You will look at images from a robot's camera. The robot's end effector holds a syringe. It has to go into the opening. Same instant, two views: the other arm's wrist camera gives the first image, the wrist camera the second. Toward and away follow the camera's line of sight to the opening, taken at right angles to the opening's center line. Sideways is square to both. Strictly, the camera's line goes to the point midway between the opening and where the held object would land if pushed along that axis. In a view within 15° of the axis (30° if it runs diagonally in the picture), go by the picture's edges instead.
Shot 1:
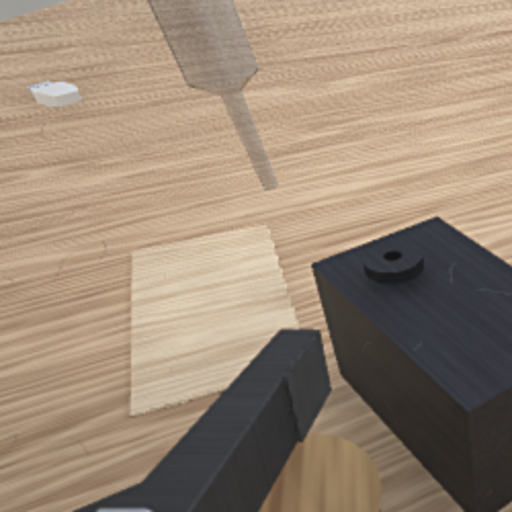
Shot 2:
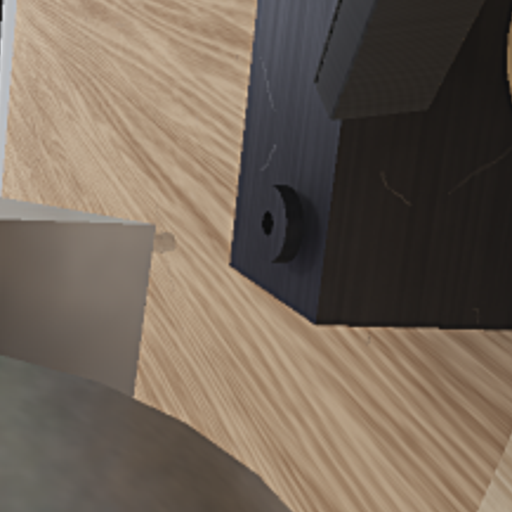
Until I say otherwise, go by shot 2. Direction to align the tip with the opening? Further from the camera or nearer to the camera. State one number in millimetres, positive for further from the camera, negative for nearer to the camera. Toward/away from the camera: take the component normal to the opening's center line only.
24.4
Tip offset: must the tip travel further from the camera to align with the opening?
yes
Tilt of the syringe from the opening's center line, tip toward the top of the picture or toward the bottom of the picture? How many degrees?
Hard to tell from this view: probably between 18.0° up and 12.0° down. A closer look or another angle would help.
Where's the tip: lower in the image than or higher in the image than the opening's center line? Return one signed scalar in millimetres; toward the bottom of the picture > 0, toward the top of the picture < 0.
3.8
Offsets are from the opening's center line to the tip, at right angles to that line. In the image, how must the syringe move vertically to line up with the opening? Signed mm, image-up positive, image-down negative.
+3.8 mm
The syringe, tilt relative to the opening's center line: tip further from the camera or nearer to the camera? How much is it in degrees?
Unclear from this view: probably between 1.0° nearer and 29.0° further. I'd look again from closer, or from another side.
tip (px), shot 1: (271, 186)
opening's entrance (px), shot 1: (392, 255)
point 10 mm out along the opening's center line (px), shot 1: (386, 220)
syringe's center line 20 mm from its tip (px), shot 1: (227, 85)
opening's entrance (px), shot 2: (267, 223)
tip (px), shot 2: (171, 241)
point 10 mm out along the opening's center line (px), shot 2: (217, 221)
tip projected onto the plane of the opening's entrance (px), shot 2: (335, 247)
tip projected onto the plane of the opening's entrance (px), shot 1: (302, 296)
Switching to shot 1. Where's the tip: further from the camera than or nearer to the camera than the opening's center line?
nearer
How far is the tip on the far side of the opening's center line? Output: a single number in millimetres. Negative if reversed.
-10.5
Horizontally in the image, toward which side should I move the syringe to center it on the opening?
The right.
